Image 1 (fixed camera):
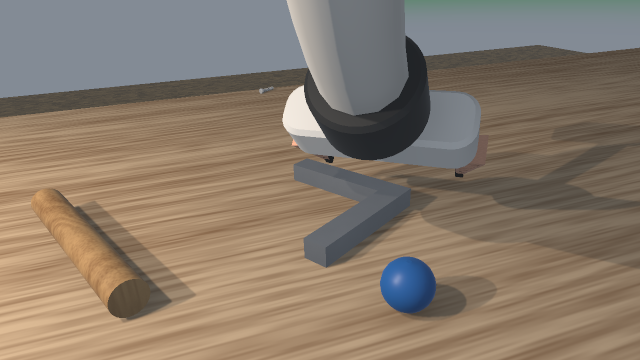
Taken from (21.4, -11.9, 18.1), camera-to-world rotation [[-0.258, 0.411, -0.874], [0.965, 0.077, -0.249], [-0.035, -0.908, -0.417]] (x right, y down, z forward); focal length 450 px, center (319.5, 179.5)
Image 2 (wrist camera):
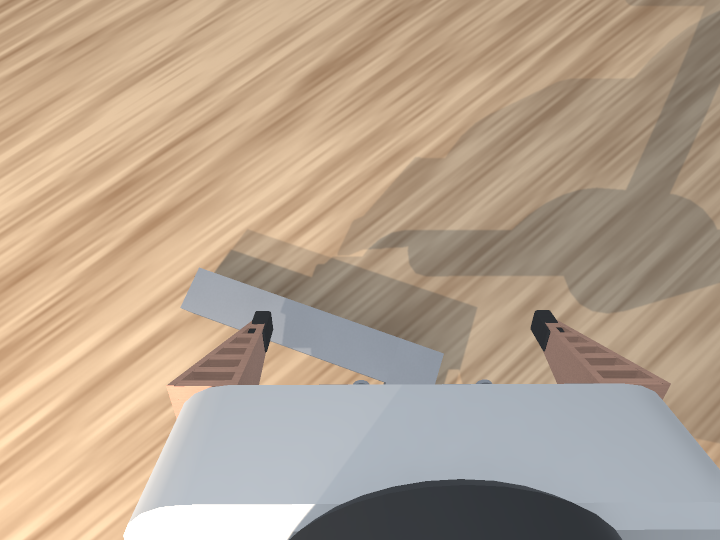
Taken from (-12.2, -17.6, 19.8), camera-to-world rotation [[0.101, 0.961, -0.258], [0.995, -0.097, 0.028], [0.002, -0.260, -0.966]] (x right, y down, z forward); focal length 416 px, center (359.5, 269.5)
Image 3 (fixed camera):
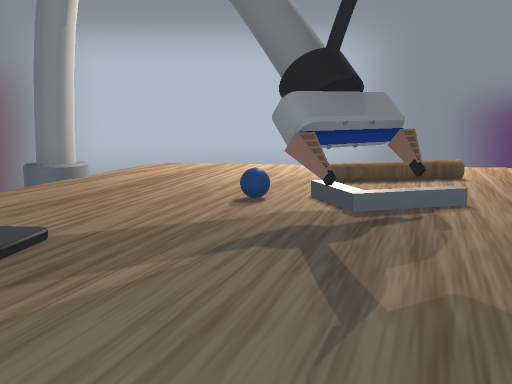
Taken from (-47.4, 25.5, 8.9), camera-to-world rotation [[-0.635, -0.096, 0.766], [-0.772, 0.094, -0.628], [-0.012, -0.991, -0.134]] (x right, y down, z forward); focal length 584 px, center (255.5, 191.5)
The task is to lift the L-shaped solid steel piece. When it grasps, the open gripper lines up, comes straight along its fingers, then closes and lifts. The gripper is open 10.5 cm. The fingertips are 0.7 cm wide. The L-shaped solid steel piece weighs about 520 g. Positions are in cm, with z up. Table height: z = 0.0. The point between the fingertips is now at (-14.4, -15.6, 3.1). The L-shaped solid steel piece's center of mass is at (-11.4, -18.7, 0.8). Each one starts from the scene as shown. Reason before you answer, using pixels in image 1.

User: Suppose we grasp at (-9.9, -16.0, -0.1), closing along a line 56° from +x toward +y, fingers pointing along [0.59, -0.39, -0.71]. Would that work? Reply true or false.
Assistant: Open fingertips: (335, 200) and (434, 248)
Their height above the table: -0.1 cm
Way in: a finger hits the L-shaped solid steel piece at (353, 175).
Answer: false

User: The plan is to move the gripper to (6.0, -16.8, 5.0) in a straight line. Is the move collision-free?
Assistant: Path of the gripper's tip: (392, 164) to (313, 295)
Height above the table: 3.1 cm to 5.0 cm
Nothing is in the way.
Answer: Yes

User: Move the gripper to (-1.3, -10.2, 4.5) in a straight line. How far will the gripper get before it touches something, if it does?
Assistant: Path of the gripper's tip: (392, 164) to (463, 236)
Height above the table: 3.1 cm to 4.5 cm
Nothing is in the way.
Answer: All the way
